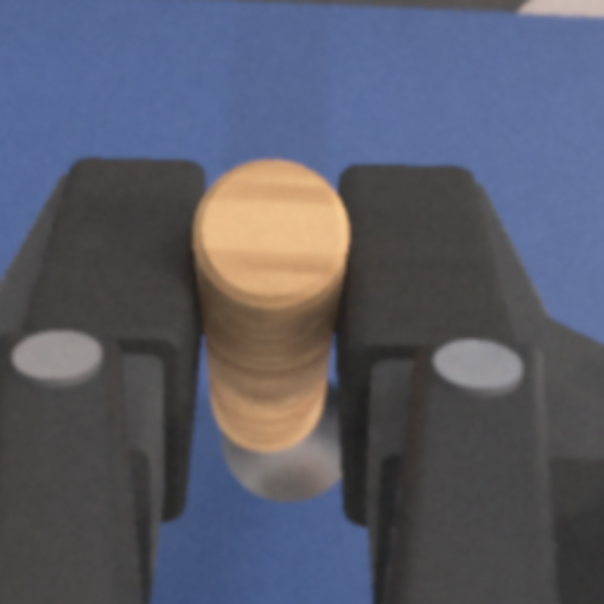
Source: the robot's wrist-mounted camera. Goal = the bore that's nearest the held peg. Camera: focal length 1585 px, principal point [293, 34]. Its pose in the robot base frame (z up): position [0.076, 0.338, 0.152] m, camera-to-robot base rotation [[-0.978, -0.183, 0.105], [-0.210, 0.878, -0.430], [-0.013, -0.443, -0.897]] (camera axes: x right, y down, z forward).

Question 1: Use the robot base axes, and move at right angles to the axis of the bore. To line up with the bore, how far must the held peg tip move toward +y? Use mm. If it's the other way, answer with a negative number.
1
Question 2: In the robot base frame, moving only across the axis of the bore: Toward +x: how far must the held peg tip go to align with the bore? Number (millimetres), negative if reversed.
-2
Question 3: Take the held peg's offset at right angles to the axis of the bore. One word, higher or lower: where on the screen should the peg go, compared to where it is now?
lower
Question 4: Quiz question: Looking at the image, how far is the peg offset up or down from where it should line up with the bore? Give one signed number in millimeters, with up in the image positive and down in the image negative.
+1 mm
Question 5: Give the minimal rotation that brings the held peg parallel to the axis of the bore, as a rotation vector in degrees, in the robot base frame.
[0, 2, 0]
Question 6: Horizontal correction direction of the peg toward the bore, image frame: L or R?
R
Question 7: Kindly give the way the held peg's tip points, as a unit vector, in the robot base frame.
[0.03, 0.01, -1.00]
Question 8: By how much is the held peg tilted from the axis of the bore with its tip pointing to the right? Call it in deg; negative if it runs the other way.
-2
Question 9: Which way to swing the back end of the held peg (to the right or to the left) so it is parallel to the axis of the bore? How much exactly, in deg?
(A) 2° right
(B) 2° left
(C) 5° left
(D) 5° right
B
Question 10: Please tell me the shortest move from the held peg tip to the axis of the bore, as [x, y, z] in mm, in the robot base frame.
[-1.8, 0.7, 0.0]
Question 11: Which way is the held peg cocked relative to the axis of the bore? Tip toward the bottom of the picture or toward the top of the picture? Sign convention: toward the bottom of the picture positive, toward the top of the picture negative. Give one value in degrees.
0
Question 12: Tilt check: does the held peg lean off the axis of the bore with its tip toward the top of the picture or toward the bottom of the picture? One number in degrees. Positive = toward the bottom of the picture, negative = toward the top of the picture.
0
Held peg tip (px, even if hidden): [267, 396]
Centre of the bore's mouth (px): [288, 432]
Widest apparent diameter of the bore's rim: 138 px
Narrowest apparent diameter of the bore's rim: 136 px
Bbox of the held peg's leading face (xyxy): [218, 348, 315, 445]
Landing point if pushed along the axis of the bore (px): [269, 419]
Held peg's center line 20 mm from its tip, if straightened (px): [258, 328]
